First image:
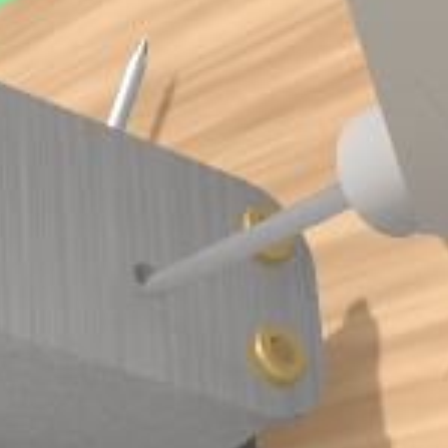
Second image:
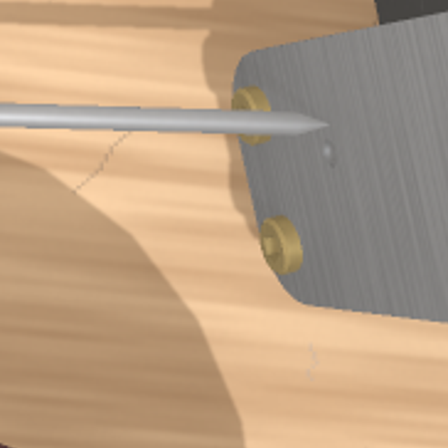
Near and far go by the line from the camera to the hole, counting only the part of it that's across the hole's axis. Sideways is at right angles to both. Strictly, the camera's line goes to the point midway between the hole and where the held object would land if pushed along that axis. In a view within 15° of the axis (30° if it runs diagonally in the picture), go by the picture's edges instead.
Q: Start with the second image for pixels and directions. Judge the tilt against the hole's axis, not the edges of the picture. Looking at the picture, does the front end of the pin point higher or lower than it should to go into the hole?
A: lower

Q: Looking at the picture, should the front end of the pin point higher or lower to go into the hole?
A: higher

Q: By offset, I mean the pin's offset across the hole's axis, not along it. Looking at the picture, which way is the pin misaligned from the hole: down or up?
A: Up

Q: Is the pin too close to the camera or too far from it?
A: Too close

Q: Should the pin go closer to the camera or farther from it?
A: Farther
